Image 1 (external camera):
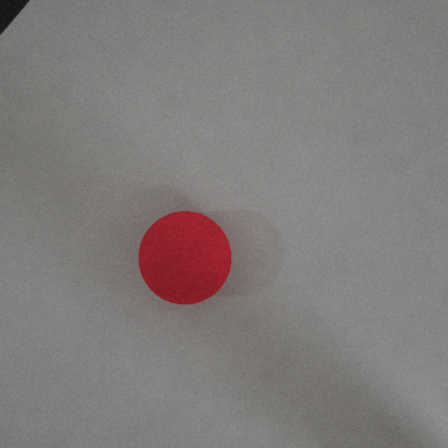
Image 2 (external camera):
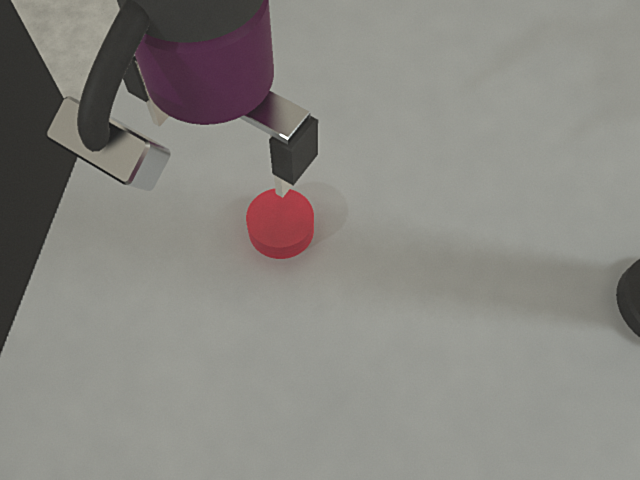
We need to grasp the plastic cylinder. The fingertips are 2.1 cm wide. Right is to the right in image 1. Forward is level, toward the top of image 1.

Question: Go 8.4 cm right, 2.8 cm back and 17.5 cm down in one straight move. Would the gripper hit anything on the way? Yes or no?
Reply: Yes
